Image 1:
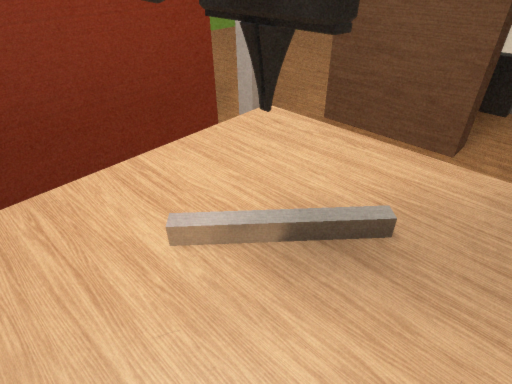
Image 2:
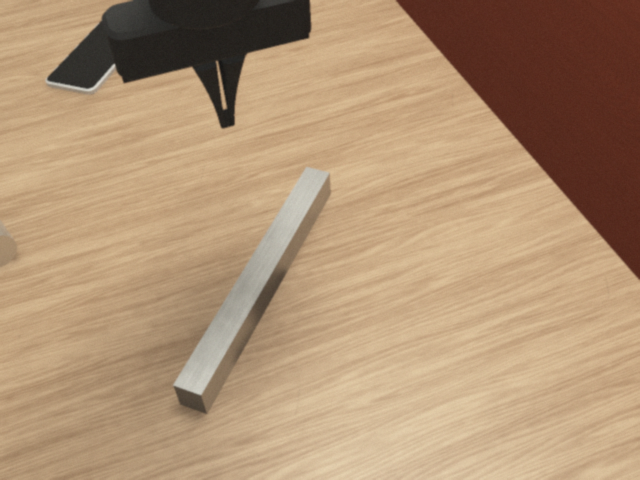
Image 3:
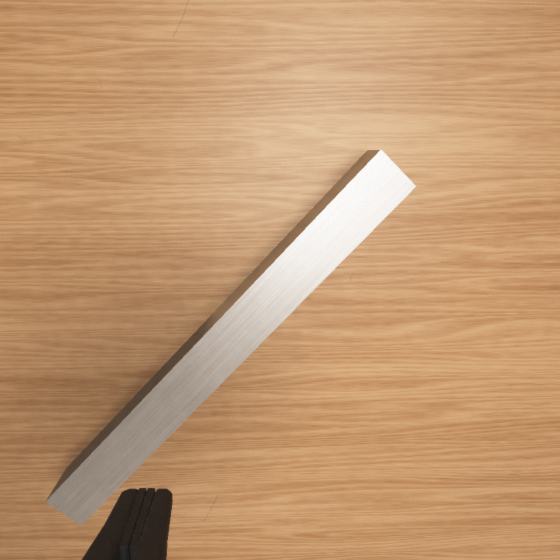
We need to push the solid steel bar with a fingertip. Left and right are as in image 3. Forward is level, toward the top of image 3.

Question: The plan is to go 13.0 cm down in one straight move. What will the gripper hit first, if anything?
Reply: Nothing
